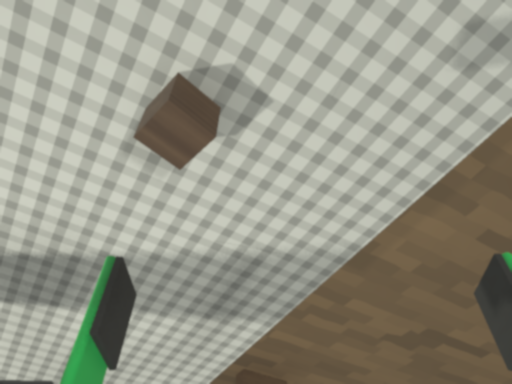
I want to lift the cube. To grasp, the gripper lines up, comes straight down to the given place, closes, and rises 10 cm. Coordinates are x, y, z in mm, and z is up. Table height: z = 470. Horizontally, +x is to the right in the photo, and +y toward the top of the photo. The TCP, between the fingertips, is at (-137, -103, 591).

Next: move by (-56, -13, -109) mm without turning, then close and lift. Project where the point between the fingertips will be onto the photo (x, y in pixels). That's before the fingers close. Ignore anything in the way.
(179, 120)

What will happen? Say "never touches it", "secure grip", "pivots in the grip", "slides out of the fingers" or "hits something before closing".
secure grip
